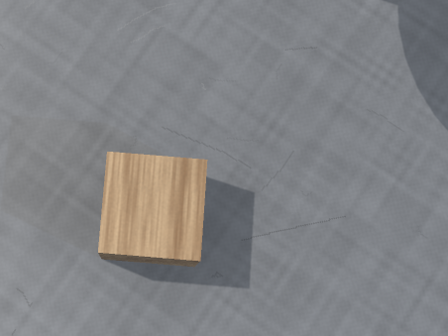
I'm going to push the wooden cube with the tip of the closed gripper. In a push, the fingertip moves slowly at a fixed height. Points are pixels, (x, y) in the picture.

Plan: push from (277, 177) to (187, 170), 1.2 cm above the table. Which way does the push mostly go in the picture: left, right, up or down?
left

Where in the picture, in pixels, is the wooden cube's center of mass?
(152, 211)

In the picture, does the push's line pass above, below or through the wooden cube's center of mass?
Above it

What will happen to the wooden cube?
It slides, and turns counterclockwise by about 40° (seen from above).
